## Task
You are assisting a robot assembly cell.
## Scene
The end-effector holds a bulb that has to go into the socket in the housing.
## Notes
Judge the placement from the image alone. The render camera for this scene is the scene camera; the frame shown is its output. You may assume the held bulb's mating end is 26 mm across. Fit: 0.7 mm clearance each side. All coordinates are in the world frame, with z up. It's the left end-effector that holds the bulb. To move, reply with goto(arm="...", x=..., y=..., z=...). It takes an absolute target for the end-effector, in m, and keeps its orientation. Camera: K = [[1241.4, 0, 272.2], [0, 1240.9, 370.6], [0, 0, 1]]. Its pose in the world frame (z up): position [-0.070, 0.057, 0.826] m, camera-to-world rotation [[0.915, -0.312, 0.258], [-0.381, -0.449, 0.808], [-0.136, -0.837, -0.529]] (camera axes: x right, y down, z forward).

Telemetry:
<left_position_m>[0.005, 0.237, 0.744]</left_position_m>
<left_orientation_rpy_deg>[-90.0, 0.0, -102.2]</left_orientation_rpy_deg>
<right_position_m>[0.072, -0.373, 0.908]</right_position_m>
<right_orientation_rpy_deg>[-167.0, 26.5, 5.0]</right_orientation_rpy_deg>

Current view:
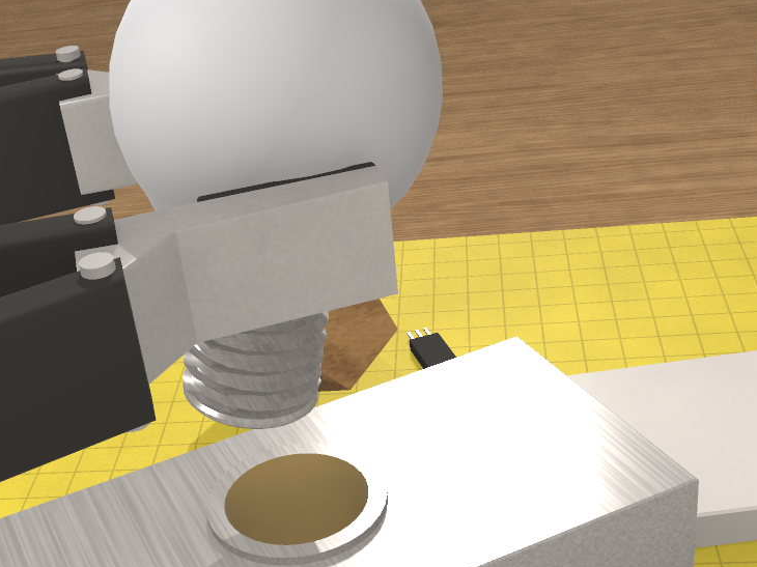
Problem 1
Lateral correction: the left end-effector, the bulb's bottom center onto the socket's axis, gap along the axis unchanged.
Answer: goto(arm="left", x=0.008, y=0.228, z=0.744)

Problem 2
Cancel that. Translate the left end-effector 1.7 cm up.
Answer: goto(arm="left", x=0.005, y=0.237, z=0.761)
